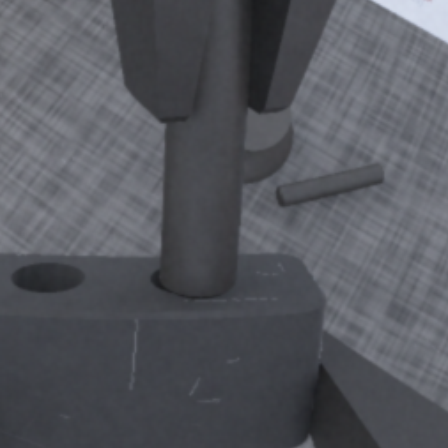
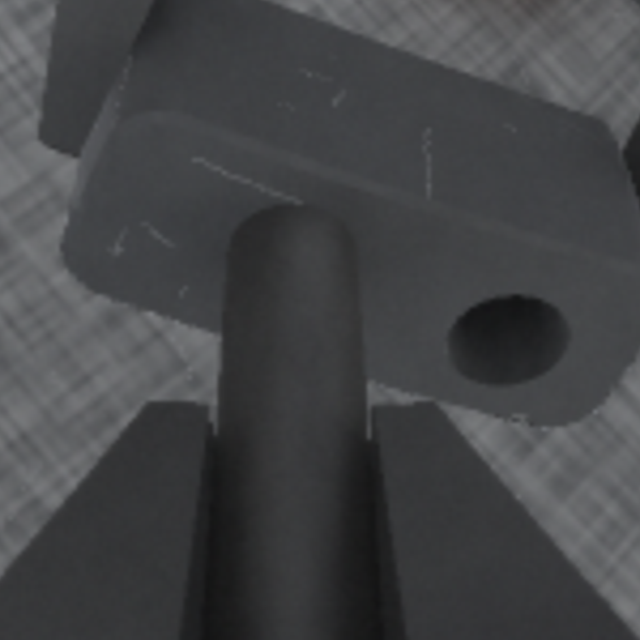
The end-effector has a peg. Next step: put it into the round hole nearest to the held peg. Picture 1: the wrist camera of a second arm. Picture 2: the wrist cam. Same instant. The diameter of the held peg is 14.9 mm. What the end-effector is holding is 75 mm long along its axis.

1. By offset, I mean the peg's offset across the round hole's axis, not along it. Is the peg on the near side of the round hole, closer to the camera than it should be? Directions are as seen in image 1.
Yes
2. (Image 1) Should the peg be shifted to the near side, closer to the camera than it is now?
No
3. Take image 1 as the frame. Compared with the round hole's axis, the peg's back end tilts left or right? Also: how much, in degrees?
right, 2°
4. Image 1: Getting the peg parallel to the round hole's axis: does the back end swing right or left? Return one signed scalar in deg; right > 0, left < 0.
-2
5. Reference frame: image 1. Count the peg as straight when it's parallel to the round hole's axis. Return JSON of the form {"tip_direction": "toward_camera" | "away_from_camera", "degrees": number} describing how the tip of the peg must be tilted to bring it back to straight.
{"tip_direction": "toward_camera", "degrees": 3}
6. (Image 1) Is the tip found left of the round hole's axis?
no
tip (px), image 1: (197, 283)
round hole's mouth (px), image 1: (187, 278)
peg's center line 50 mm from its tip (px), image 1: (209, 30)
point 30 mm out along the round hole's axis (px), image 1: (190, 135)
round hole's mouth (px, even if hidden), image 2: (292, 276)
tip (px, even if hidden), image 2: (292, 251)
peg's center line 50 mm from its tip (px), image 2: (292, 560)
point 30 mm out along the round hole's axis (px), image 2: (293, 455)
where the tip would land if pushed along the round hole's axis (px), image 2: (292, 249)
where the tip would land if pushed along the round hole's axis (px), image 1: (197, 286)
